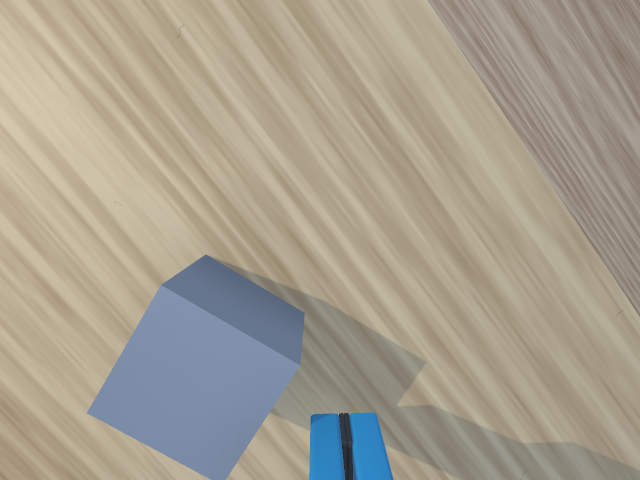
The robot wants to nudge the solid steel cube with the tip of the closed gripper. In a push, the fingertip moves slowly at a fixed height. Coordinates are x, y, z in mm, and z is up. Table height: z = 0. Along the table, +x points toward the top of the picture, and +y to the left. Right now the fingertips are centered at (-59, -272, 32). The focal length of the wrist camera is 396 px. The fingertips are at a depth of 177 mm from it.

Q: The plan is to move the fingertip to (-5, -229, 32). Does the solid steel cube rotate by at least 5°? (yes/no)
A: yes

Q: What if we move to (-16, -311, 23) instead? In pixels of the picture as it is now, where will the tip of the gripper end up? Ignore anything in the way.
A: (430, 332)

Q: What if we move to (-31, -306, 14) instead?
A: (414, 356)
